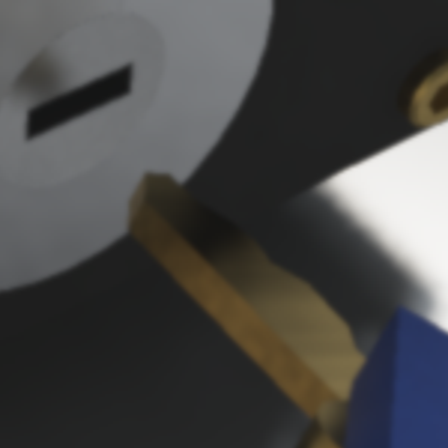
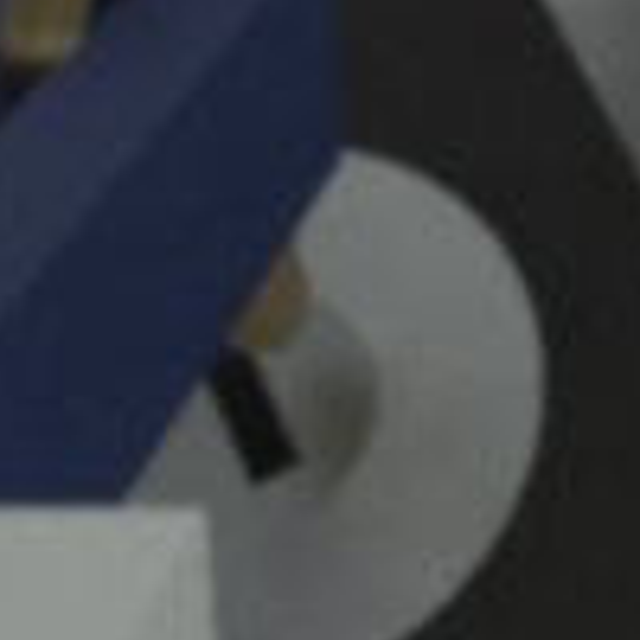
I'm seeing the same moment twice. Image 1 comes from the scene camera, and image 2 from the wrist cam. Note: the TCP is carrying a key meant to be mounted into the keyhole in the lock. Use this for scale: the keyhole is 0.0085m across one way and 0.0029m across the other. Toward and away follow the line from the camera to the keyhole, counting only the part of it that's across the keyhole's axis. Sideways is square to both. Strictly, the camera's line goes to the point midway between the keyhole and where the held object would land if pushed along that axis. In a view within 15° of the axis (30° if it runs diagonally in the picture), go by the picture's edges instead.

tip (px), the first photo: (149, 187)
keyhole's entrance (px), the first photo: (79, 101)
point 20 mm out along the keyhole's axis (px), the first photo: (269, 292)
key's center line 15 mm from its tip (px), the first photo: (292, 331)
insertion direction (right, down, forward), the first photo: [-0.55, -0.58, 0.60]
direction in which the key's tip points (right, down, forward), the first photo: [-0.55, -0.58, 0.60]
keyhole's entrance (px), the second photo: (248, 410)
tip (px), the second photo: (285, 305)
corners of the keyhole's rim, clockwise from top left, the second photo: (195, 359), (245, 334), (303, 463), (252, 490)
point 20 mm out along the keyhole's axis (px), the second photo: (158, 250)
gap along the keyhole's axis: 5.6 mm
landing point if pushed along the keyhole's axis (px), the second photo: (307, 348)
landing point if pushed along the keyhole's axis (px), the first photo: (98, 136)

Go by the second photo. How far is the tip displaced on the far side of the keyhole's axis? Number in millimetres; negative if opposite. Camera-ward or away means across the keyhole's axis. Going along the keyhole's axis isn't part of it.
+1.5

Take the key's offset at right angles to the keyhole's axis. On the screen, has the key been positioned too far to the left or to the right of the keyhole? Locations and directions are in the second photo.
It has been positioned too far to the right.

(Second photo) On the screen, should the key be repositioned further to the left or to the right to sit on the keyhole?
It should be repositioned further to the left.

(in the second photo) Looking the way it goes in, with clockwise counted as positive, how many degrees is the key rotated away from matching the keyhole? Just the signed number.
+30

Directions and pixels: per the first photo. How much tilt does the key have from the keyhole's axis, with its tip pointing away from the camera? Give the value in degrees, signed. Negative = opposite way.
0
